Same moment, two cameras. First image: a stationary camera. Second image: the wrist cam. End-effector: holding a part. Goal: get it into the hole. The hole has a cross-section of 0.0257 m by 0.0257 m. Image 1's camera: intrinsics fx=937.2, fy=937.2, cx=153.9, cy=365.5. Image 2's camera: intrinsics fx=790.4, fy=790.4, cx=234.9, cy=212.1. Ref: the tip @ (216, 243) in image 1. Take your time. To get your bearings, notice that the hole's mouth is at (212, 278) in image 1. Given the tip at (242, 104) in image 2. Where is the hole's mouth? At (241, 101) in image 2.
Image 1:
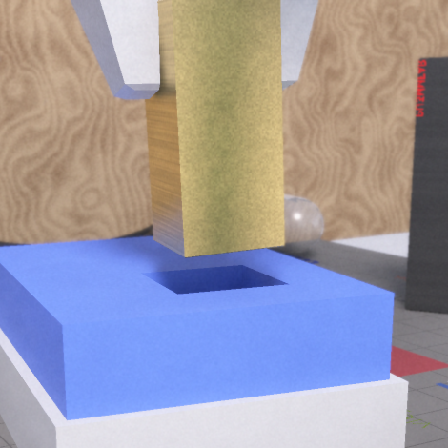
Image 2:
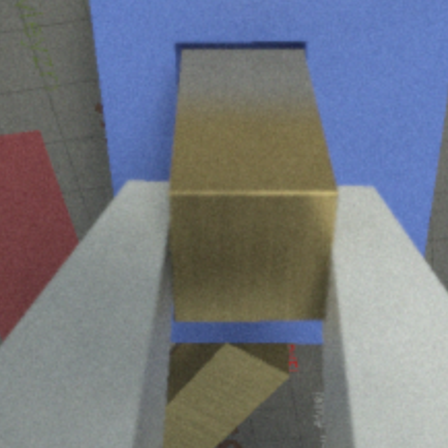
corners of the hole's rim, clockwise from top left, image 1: (140, 273), (242, 264), (289, 284), (177, 294)
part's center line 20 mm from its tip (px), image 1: (213, 150)
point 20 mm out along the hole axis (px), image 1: (212, 188)
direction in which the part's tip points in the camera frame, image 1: [0.06, 0.95, 0.31]
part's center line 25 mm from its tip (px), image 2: (246, 169)
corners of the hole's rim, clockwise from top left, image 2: (174, 42), (307, 41), (303, 156), (181, 156)
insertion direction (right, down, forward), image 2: [0.03, -0.56, 0.82]
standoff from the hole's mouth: 8.5 mm
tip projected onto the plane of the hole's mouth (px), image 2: (243, 85)
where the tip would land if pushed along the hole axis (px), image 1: (216, 281)
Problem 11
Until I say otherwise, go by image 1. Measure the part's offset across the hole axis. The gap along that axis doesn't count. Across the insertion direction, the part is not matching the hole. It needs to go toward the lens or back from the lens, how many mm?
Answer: Back from the lens, 3.6 mm.
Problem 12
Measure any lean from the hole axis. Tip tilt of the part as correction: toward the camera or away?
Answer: As correction, the tip should be tilted 2.0° toward the camera.
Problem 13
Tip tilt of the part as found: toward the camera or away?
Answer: As found, the tip is tilted 2.0° away from the camera.
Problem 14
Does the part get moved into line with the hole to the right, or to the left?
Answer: left
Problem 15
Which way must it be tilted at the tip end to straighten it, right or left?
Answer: left
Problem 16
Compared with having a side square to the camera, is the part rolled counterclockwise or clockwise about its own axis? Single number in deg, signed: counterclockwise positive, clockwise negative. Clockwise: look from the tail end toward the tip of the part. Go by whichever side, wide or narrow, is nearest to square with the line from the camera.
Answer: 19.9
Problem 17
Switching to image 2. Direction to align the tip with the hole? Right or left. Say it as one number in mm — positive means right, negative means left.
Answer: -0.2
